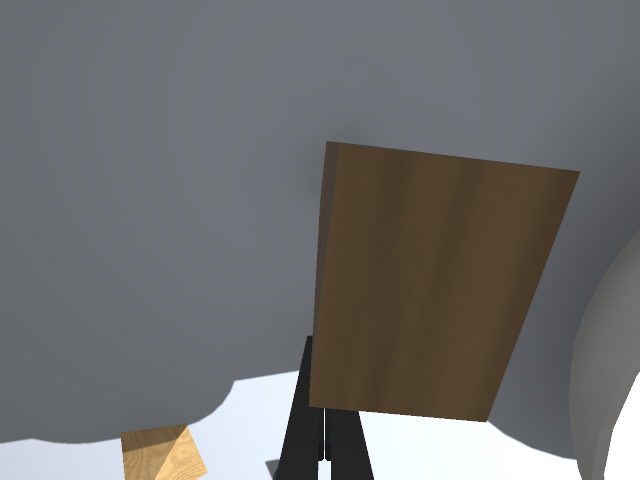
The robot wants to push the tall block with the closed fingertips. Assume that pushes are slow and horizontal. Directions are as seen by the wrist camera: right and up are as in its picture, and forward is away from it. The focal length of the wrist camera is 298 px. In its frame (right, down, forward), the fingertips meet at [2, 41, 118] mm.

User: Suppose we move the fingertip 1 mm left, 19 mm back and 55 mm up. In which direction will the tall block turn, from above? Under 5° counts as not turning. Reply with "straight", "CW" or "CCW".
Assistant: CW
